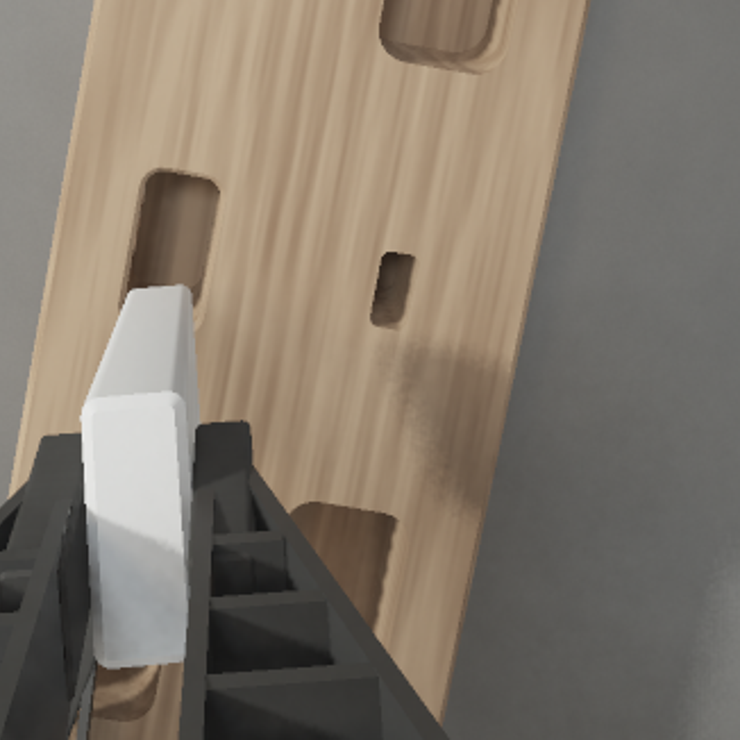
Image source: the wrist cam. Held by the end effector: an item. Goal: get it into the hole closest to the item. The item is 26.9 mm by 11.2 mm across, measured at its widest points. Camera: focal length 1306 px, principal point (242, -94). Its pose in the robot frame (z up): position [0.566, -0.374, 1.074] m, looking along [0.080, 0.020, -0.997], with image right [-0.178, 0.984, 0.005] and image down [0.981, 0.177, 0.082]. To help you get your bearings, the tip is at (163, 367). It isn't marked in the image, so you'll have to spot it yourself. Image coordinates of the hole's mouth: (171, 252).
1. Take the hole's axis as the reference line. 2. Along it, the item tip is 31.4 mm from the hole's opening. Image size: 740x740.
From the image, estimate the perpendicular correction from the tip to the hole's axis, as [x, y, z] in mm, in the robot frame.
[-8.8, -1.8, 0.0]
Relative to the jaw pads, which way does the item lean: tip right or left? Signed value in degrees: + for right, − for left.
-2
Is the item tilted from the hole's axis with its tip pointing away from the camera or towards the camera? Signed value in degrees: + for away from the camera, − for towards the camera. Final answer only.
14
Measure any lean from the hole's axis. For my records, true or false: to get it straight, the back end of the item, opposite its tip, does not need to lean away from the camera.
False
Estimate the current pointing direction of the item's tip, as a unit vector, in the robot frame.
[0.24, 0.02, -0.97]
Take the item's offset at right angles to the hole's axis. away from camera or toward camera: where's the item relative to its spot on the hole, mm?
away from camera, 9 mm
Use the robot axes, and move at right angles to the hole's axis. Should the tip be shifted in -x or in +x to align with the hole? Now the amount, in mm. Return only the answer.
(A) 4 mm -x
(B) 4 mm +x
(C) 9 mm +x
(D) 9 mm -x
D
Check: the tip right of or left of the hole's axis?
Right
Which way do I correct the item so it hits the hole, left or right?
left
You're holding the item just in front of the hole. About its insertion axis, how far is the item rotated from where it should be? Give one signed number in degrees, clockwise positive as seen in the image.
-14°
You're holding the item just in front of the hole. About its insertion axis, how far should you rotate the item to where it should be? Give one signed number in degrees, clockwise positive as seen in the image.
+14°
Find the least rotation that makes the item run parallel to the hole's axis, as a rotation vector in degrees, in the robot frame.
[-1, 14, 0]
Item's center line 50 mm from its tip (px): (153, 440)
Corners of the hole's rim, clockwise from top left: (147, 169), (223, 182), (195, 334), (120, 320)
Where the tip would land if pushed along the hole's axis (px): (172, 297)
